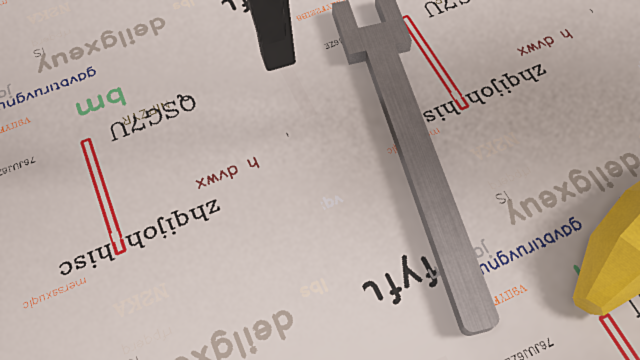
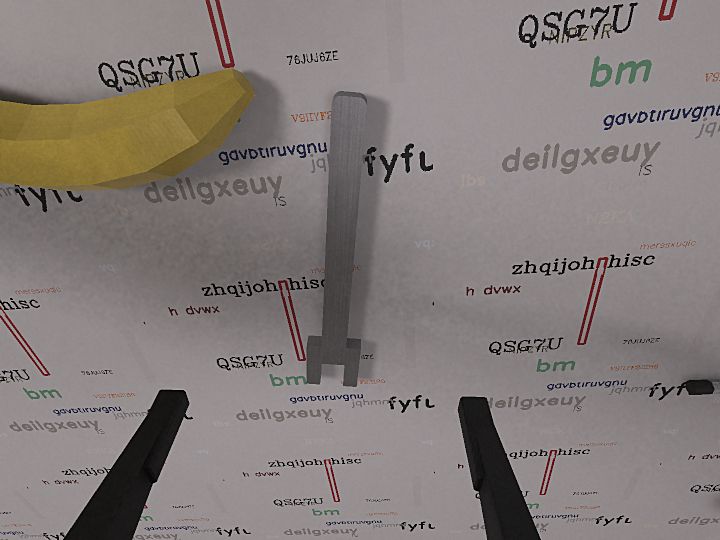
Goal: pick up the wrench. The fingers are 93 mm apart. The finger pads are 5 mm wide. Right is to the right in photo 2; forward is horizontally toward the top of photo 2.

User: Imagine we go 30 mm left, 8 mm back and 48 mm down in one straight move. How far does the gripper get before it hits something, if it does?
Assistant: All the way
